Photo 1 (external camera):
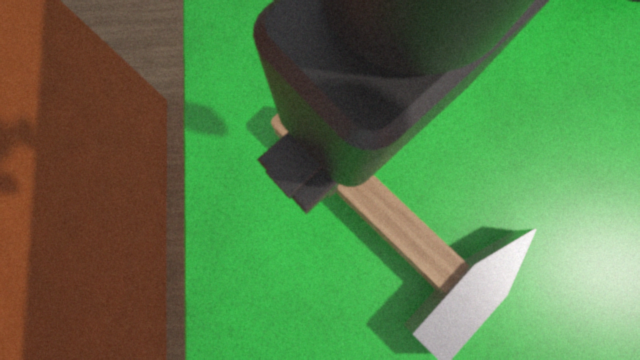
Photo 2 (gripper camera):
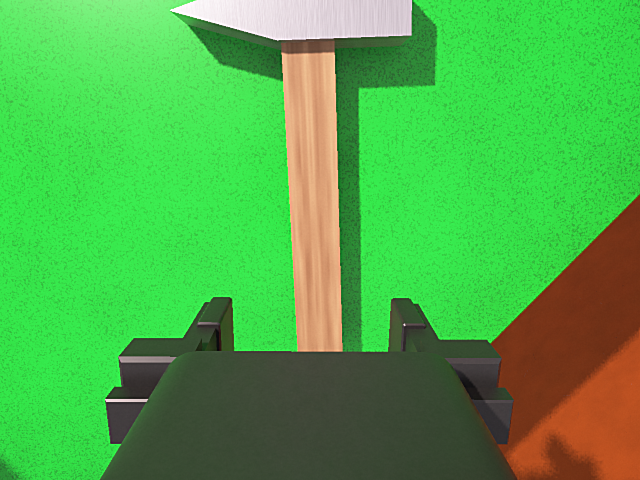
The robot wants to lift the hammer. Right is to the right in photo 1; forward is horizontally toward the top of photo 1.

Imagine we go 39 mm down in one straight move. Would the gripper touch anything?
No.
